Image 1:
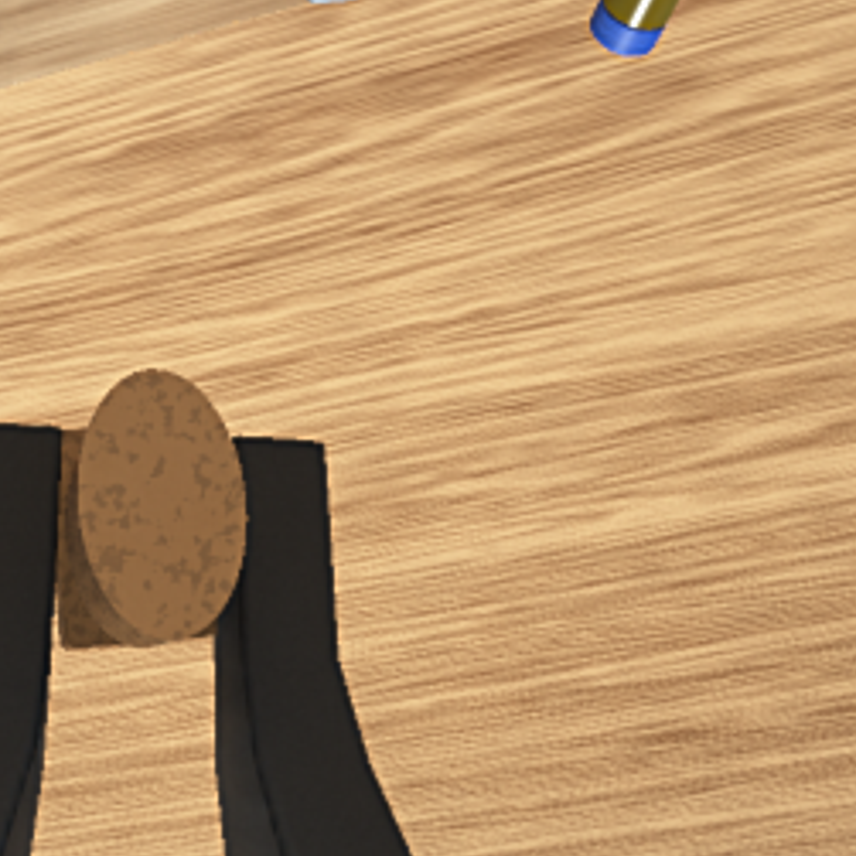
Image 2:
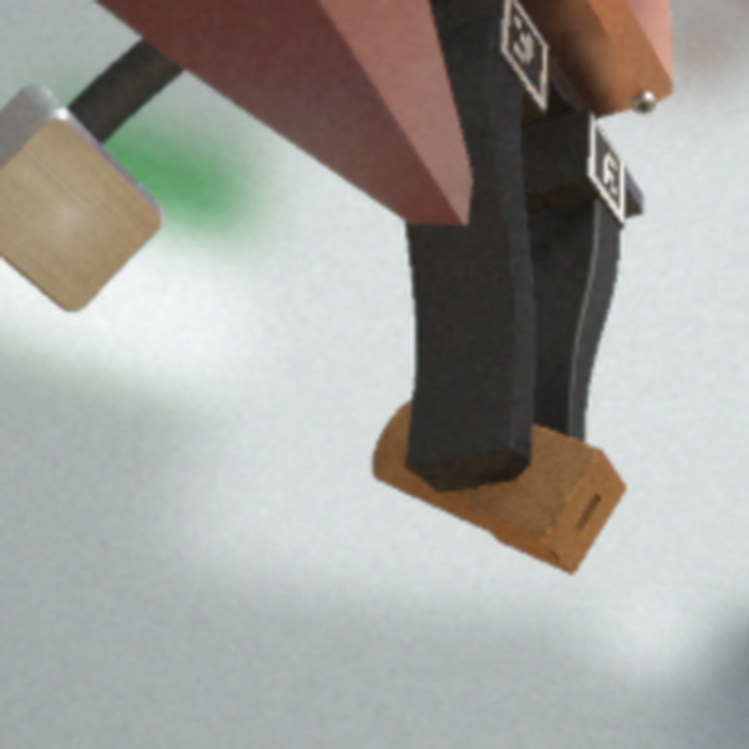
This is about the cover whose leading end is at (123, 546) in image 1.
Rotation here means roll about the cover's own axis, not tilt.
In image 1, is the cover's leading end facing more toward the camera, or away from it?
Away

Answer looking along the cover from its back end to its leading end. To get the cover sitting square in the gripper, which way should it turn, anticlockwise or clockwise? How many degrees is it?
8° clockwise

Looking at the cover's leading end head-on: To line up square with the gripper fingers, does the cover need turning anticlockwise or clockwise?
Anticlockwise
